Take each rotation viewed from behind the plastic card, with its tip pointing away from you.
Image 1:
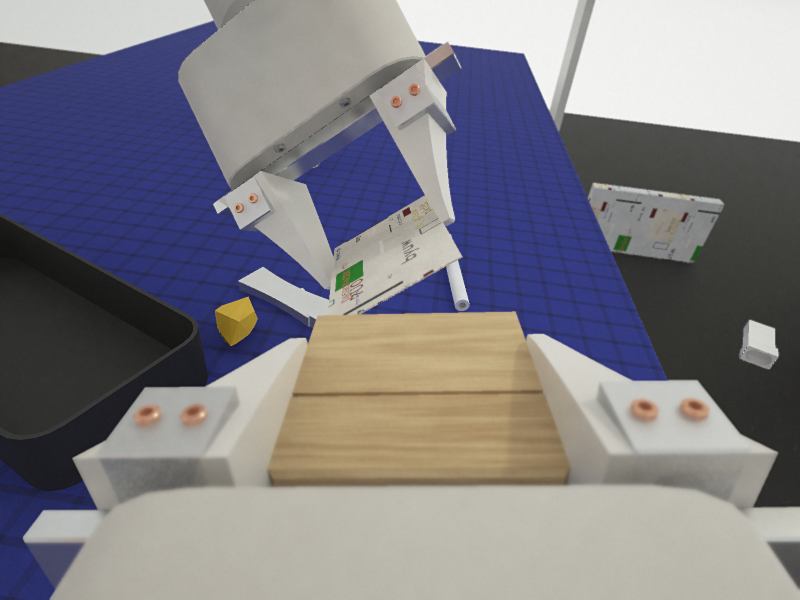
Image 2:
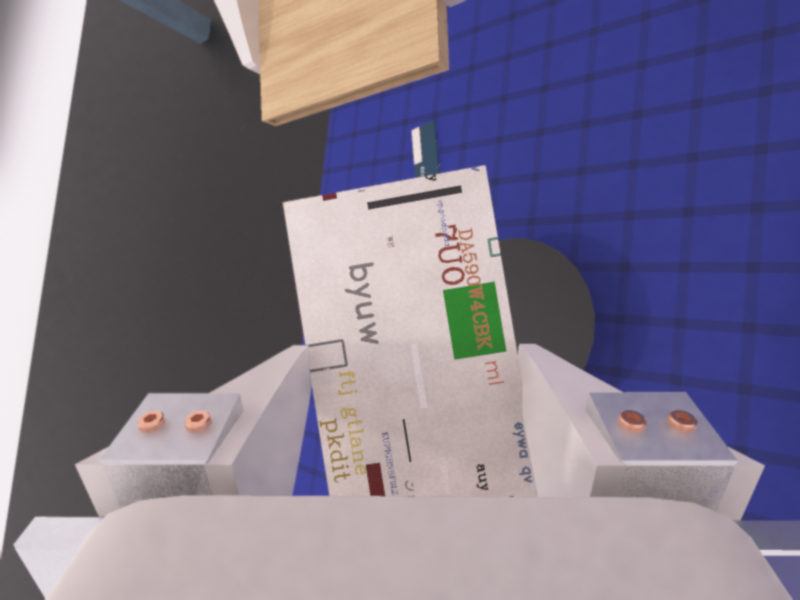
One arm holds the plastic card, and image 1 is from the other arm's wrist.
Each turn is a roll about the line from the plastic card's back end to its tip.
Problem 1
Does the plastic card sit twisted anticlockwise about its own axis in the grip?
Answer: yes

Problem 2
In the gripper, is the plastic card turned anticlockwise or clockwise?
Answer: anticlockwise
